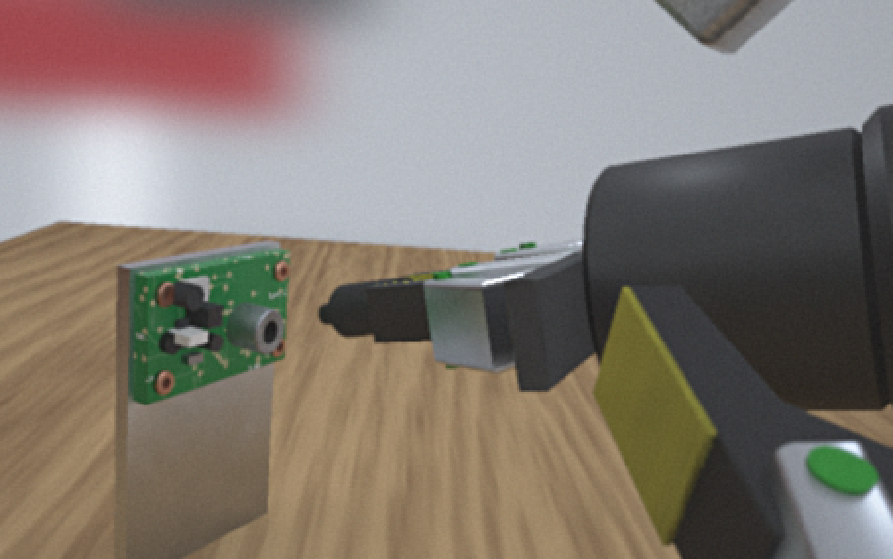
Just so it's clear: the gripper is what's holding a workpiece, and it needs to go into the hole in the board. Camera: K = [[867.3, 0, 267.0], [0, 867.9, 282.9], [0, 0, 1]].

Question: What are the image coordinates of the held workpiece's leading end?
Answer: [325, 314]
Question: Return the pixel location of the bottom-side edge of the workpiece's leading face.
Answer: [324, 324]
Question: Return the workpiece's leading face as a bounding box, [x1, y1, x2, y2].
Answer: [316, 303, 333, 325]
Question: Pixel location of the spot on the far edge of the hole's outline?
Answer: [277, 334]
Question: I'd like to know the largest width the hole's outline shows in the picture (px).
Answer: 25 px
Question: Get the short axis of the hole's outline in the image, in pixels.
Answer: 15 px
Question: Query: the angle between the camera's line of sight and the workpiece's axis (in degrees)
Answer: 41°
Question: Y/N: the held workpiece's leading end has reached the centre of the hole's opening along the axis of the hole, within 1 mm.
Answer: No
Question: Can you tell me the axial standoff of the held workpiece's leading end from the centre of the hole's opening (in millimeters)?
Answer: 7 mm
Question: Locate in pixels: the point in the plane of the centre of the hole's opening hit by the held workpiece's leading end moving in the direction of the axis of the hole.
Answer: [306, 310]
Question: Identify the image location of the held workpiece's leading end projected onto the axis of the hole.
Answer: [289, 337]
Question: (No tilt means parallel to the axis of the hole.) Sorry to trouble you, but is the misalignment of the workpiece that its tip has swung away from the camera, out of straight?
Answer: Yes
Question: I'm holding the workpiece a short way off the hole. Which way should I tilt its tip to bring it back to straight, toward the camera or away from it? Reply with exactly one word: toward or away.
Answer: toward
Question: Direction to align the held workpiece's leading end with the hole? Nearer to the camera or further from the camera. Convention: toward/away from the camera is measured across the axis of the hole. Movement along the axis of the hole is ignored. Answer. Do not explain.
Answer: Nearer
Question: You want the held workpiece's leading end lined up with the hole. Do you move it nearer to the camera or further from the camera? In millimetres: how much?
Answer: Nearer, 15 mm
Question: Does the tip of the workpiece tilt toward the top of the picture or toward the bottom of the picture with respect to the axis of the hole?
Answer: Down
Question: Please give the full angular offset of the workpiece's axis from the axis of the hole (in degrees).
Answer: 22°
